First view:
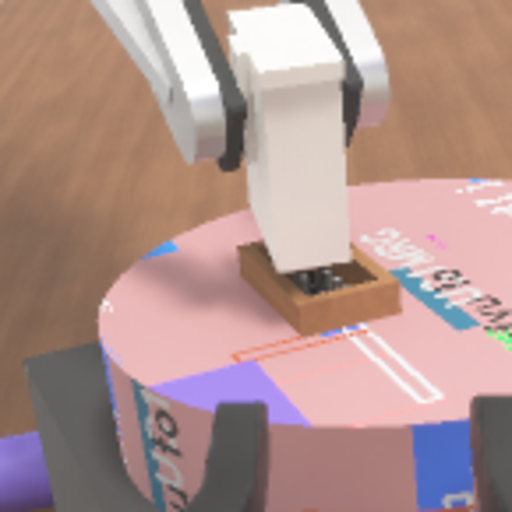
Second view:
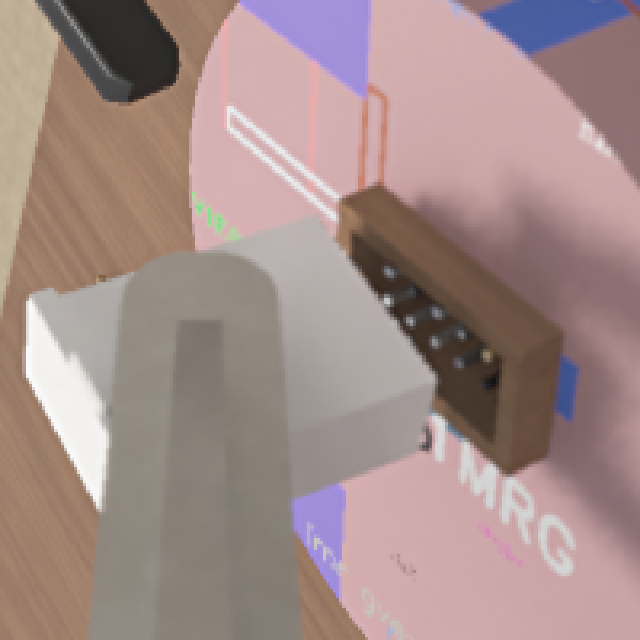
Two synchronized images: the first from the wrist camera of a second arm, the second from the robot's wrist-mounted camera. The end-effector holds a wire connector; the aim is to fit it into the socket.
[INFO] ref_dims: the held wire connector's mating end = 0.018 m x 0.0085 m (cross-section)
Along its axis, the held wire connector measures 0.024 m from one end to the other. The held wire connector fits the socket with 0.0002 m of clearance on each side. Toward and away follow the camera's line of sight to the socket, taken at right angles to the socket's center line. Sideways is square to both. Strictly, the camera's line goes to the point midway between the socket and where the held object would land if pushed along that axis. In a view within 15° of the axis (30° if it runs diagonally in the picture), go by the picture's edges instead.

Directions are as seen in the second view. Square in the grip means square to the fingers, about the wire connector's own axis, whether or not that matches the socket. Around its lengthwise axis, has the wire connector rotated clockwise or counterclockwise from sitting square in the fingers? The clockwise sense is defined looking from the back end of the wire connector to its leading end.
clockwise
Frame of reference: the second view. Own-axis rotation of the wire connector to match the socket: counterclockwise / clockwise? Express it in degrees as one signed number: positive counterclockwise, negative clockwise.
10
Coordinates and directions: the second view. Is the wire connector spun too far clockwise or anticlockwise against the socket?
clockwise
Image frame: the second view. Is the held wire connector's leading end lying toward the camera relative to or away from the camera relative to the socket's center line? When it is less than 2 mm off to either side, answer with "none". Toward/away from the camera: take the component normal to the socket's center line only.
none
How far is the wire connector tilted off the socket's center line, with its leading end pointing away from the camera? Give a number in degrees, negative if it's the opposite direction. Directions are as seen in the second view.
-4
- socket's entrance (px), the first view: [314, 262]
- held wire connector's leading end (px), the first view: [298, 234]
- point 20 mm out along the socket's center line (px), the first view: [297, 101]
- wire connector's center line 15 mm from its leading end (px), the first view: [289, 115]
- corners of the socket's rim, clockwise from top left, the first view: [254, 247], [321, 231], [379, 279], [307, 296]
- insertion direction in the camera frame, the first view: [0.10, 0.86, 0.49]
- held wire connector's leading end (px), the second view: [369, 329]
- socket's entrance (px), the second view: [420, 334]
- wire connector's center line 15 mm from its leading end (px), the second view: [195, 390]
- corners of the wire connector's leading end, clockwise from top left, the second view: [318, 212], [440, 379], [421, 451], [305, 285]
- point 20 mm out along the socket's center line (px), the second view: [207, 436]
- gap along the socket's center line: 4 mm
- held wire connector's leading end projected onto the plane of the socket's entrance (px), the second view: [414, 308]
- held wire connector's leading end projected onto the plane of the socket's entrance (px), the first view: [302, 268]
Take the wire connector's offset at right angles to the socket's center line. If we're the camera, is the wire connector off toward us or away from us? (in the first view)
toward us
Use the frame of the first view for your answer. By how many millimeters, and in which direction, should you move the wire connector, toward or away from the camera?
2 mm away from the camera
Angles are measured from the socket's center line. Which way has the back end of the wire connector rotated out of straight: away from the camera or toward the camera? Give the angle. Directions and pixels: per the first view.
Toward the camera, 6°
